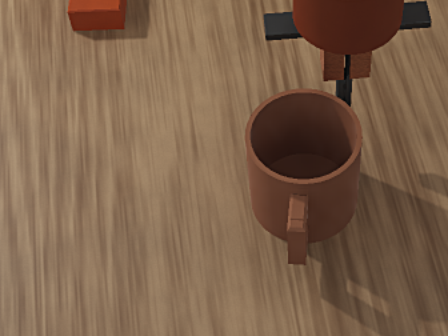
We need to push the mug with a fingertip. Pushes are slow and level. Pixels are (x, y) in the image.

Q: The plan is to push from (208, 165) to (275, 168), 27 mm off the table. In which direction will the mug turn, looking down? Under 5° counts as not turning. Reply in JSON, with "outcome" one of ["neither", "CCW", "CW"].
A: {"outcome": "CW"}
